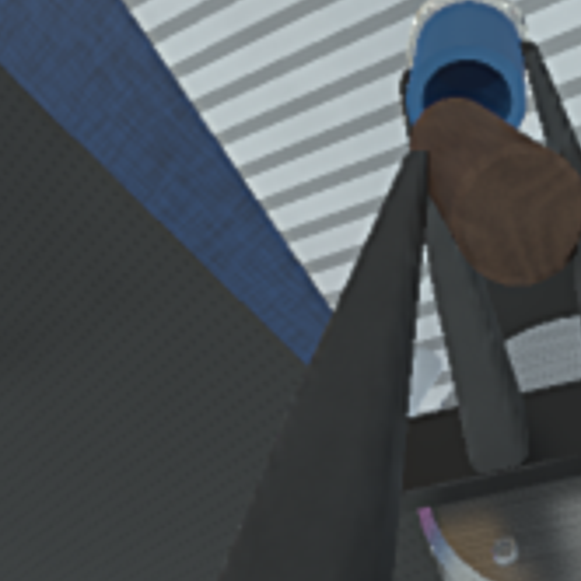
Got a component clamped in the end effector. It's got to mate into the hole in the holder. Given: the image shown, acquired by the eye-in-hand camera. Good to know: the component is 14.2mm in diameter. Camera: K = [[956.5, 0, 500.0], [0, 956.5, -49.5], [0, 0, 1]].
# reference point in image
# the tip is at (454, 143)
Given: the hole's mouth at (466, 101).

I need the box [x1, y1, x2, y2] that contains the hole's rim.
[421, 59, 511, 142]

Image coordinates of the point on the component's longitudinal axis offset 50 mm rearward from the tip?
(517, 209)

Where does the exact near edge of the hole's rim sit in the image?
(469, 59)

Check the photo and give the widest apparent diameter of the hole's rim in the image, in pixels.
90 px

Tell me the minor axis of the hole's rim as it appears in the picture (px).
83 px

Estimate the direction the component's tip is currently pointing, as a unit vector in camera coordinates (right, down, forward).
[-0.18, 0.06, 0.98]

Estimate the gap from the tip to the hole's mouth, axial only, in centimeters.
0.8 cm

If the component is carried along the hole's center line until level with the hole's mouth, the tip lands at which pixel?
(455, 120)

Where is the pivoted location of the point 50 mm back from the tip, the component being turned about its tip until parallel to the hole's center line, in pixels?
(439, 365)

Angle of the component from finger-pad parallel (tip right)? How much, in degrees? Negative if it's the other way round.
-9.6

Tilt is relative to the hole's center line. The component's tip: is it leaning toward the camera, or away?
away

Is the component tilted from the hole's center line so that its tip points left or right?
Left

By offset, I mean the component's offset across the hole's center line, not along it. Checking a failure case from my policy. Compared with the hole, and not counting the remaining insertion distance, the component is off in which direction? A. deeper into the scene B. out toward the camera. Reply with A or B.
A
